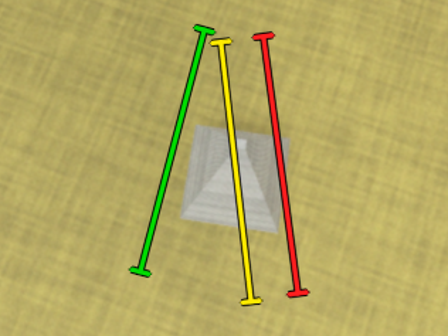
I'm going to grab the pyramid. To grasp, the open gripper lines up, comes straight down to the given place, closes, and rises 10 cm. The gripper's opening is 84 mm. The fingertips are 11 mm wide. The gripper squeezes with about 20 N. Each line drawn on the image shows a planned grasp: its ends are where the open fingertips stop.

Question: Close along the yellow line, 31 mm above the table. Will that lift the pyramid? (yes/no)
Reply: yes
